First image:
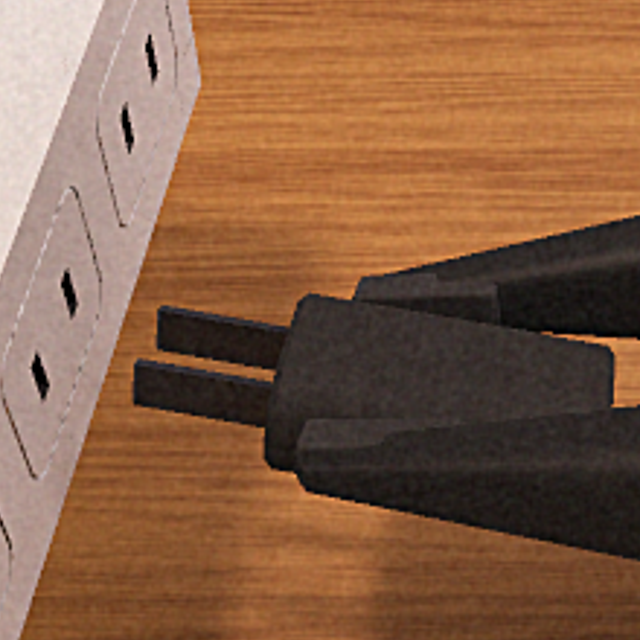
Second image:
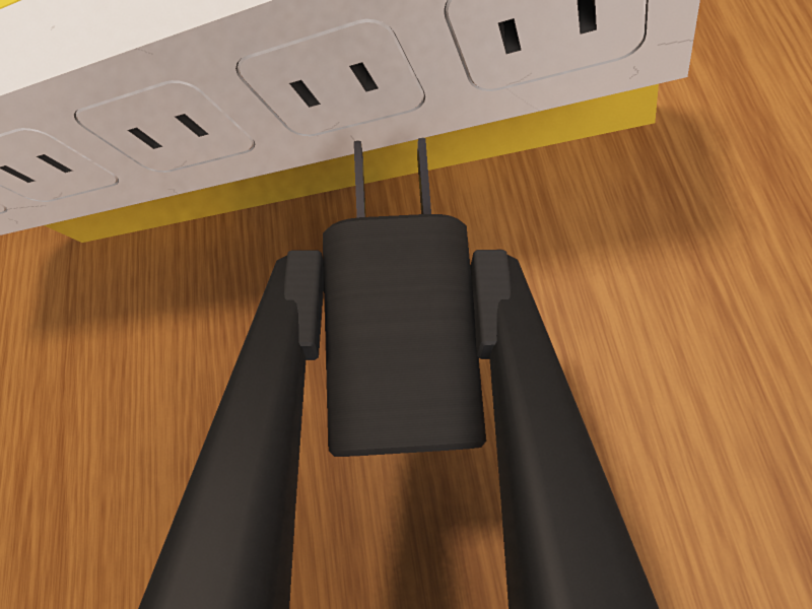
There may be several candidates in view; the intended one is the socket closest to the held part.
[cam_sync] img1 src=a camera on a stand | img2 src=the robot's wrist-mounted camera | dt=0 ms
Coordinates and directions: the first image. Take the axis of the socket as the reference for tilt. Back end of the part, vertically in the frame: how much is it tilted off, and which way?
2°, down

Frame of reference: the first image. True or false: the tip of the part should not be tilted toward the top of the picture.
True

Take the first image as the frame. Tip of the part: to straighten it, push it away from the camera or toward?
Away

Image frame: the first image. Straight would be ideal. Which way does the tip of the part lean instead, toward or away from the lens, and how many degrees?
Toward the lens, 5°

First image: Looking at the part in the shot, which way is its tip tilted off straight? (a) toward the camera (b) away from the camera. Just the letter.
a

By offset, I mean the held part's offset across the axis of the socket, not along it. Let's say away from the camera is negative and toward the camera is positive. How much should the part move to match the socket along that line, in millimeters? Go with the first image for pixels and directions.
+13.5 mm

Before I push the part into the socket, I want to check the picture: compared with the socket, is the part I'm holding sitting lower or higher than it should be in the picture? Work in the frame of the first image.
lower

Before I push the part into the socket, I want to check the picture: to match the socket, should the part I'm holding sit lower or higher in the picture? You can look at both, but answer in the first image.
higher
